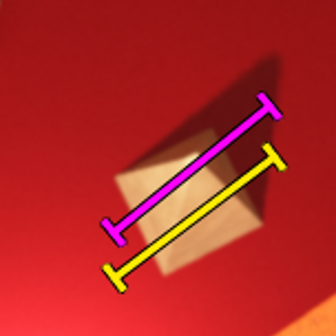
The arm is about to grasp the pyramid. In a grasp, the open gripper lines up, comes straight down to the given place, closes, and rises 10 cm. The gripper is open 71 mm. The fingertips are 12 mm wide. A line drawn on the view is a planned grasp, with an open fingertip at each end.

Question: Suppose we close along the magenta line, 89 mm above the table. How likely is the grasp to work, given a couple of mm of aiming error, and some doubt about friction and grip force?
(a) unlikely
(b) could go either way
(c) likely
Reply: c
